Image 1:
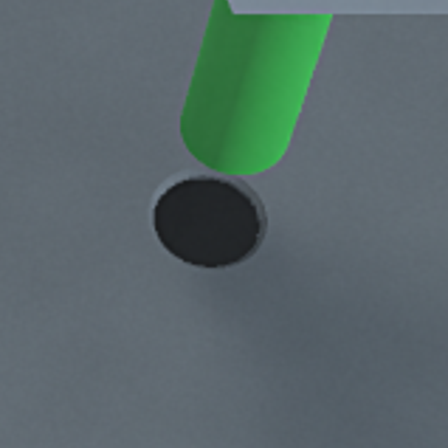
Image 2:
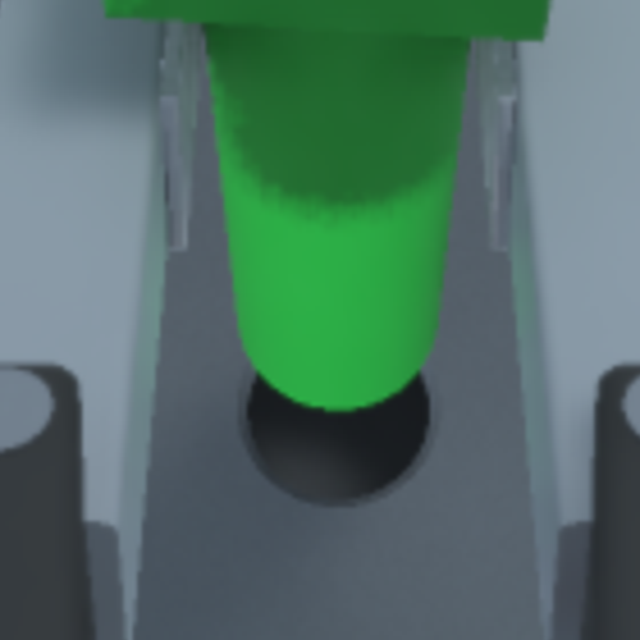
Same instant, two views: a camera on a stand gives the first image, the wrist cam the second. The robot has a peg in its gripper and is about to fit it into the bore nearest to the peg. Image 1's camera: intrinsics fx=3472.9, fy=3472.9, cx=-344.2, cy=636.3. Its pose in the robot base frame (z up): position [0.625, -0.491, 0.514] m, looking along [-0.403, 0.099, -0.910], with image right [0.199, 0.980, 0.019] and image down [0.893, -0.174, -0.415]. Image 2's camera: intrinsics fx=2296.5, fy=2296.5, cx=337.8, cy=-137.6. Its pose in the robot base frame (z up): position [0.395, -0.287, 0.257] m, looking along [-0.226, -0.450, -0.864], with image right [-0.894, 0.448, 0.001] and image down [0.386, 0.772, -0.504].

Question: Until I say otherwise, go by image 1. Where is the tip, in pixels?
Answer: (235, 128)
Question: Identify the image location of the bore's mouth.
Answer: (207, 218)
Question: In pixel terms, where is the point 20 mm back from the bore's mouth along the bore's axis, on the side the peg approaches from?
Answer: (229, 148)
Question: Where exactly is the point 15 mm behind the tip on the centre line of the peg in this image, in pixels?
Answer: (252, 71)
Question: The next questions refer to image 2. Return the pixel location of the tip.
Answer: (338, 309)
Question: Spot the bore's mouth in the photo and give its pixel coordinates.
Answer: (338, 405)
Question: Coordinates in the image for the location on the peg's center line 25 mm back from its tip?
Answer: (338, 193)
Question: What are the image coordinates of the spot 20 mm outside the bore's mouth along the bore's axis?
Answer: (339, 333)
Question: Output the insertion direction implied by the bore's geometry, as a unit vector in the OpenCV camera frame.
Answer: [0.00, 0.50, 0.86]
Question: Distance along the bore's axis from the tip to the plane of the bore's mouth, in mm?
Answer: 25.5 mm
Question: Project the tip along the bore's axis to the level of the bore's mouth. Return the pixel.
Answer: (338, 404)
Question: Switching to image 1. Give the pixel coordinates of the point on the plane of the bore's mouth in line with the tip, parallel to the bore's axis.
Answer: (206, 218)
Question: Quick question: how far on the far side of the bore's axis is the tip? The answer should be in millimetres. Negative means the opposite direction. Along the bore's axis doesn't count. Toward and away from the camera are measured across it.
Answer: -0.1
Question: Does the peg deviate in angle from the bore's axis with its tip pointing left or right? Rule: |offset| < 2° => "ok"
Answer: ok
